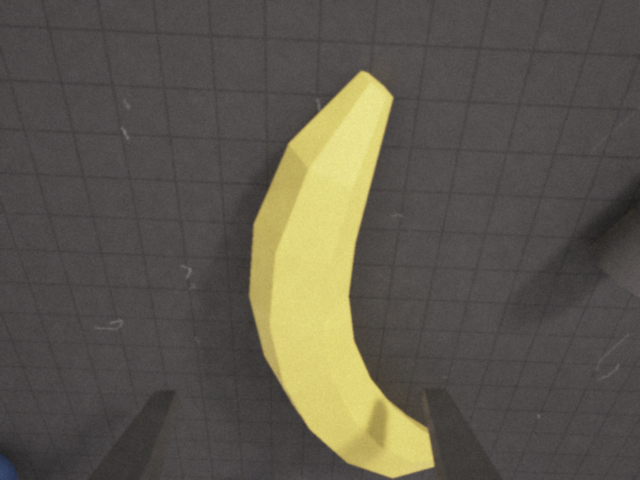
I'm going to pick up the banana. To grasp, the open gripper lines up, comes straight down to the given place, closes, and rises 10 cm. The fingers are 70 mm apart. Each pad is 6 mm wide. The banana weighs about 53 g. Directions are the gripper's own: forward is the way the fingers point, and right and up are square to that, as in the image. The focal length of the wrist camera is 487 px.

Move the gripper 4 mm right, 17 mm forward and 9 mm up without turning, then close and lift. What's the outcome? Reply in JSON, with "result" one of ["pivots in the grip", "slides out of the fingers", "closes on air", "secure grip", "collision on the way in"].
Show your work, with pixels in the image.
Open fingertips: (201, 331) and (430, 329)
Their height above the table: 7 mm
Way in: clear.
The fingers overlap it by 17 mm from their tips.
Width at the pads: 28 mm
Once gripped, the pads press on it about 10° from head-on.
Weight: about 53 g
Center of mass: (334, 341), 6 mm horizontally from the middle of where it's gripped
The pads can hold that.
Answer: {"result": "secure grip"}
